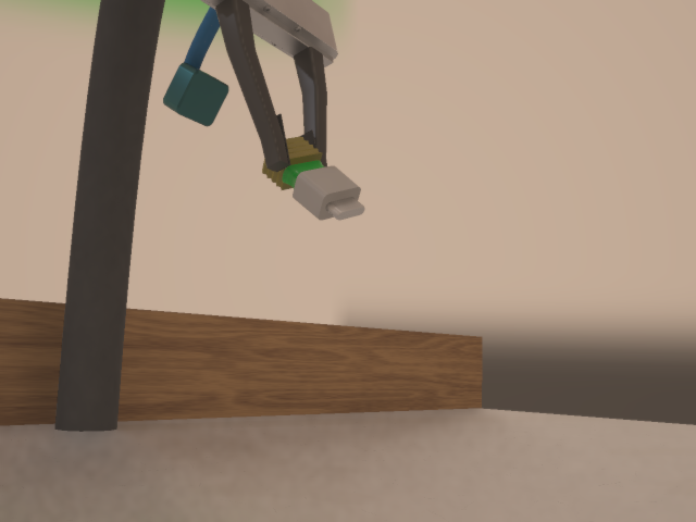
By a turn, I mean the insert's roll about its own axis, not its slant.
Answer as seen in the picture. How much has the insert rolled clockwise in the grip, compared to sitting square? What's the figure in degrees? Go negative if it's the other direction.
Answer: -27.1
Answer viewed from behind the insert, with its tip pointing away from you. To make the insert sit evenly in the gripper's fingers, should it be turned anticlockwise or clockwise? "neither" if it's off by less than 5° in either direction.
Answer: anticlockwise
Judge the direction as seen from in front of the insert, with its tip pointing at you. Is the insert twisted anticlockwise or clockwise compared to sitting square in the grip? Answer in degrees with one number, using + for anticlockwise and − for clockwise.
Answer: 27.1
